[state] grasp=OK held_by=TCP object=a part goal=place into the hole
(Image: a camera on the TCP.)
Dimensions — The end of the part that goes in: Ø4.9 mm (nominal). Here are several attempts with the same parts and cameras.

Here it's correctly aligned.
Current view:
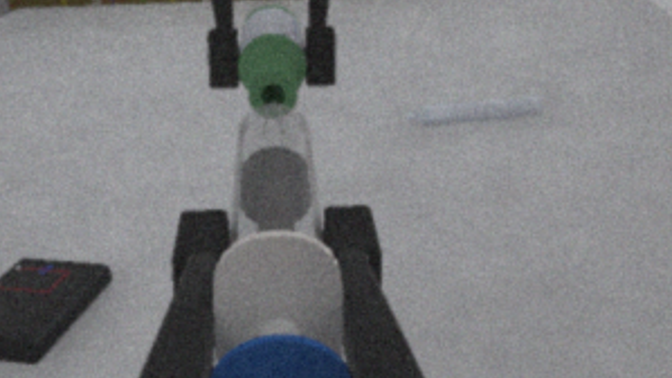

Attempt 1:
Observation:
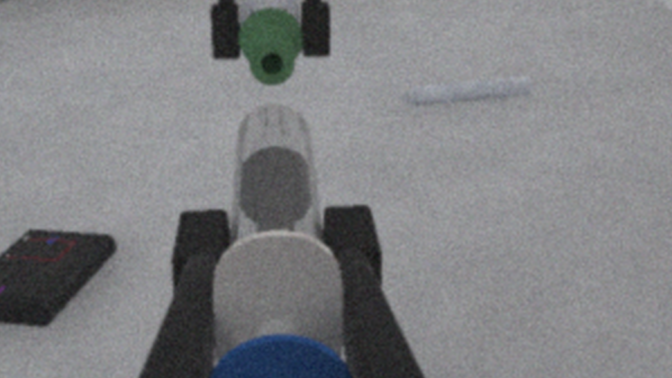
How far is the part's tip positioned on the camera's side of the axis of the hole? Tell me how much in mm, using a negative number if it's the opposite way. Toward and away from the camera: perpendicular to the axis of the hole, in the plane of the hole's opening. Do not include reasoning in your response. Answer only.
-2

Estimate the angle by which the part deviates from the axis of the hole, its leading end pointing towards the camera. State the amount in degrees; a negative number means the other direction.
-1
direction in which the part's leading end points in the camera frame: [-0.04, -0.30, 0.95]

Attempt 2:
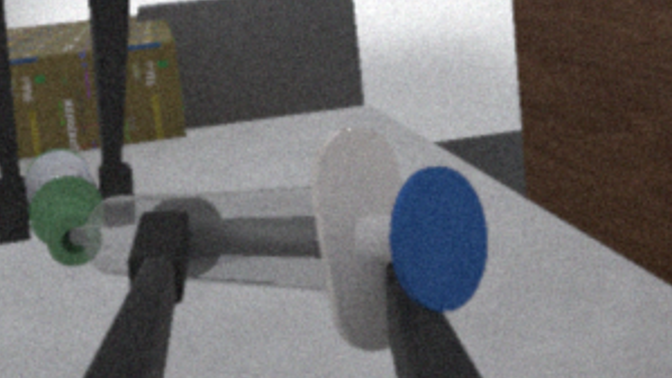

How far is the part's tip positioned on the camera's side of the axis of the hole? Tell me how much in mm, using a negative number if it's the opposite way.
4

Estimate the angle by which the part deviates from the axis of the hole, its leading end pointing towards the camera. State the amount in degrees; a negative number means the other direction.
-9
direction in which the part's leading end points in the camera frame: [-0.67, 0.15, 0.73]

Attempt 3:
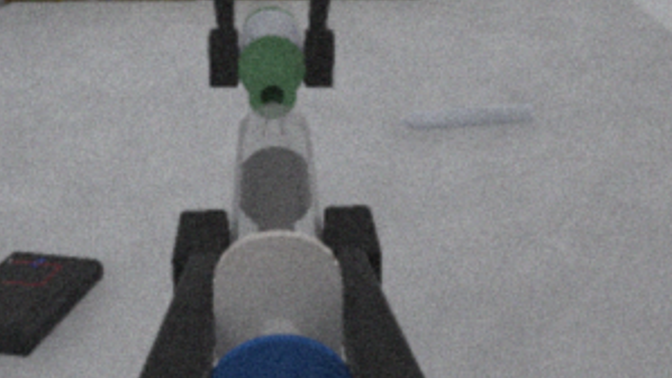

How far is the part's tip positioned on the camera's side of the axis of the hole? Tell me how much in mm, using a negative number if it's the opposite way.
1

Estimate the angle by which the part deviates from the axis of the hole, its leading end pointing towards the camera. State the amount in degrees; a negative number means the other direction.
0
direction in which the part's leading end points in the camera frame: [-0.04, -0.30, 0.95]

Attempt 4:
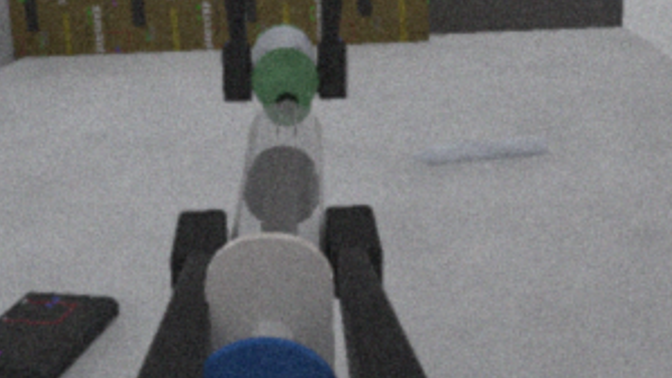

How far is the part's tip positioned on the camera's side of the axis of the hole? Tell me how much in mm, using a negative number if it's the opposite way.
3

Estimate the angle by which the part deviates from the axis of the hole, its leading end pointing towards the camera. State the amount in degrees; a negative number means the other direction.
4
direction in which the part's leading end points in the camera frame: [0.01, -0.31, 0.95]

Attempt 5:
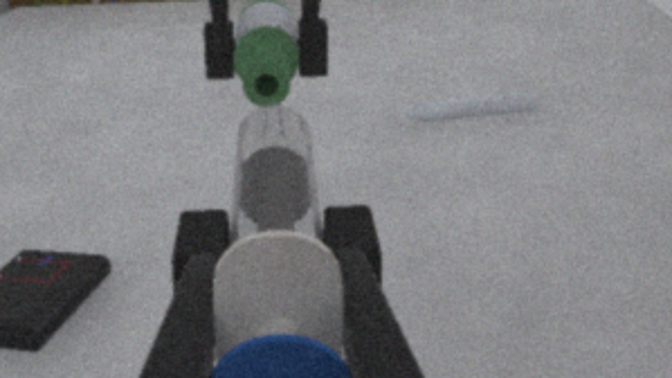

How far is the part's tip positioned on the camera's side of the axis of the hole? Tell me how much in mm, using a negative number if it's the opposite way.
0

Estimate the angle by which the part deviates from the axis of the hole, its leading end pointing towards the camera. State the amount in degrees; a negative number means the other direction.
0
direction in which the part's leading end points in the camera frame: [-0.04, -0.30, 0.95]

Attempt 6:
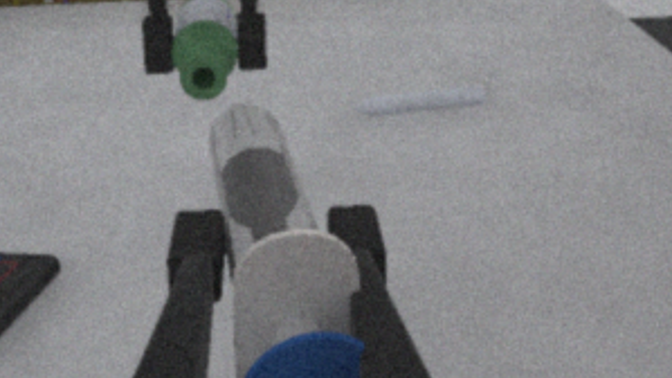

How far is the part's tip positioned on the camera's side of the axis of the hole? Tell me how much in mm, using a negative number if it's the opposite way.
-1
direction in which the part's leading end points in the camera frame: [-0.16, -0.30, 0.94]

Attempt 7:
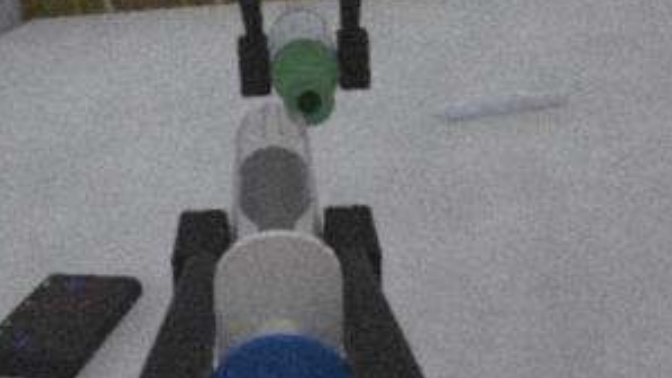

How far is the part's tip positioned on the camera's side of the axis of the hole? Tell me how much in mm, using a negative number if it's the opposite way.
0

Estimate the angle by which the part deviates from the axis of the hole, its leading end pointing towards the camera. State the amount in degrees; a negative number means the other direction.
0
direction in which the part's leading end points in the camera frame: [-0.05, -0.30, 0.95]
